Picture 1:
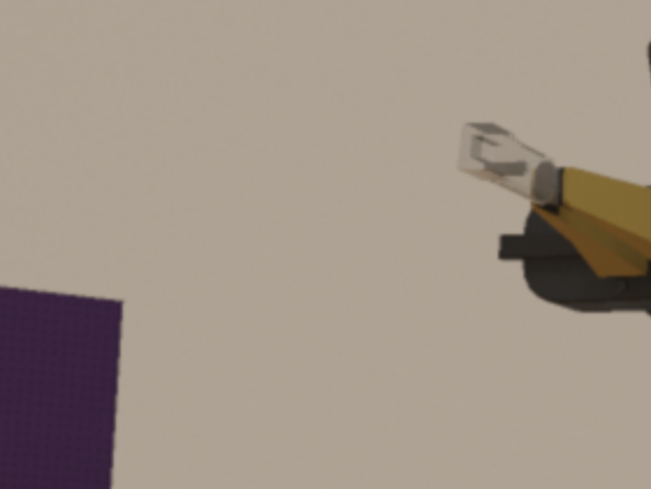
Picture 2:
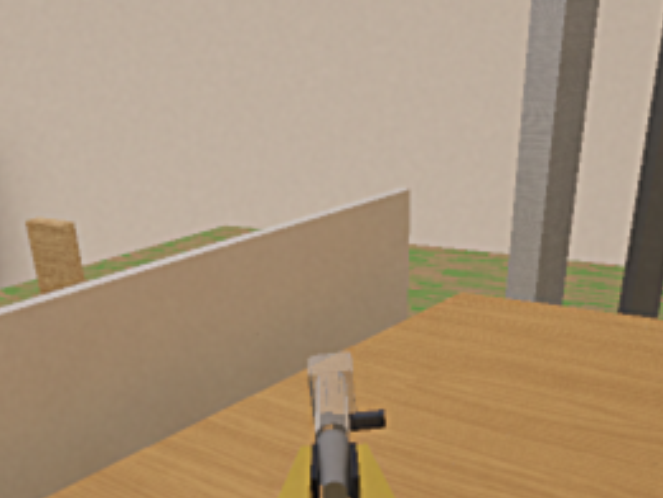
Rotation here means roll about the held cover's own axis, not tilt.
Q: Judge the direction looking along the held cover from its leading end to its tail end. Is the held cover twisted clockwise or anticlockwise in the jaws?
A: clockwise

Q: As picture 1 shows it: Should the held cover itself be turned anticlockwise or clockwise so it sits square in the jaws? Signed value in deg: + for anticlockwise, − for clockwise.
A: 5

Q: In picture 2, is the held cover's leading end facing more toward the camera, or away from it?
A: away

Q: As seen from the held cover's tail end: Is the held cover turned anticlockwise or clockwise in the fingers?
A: anticlockwise
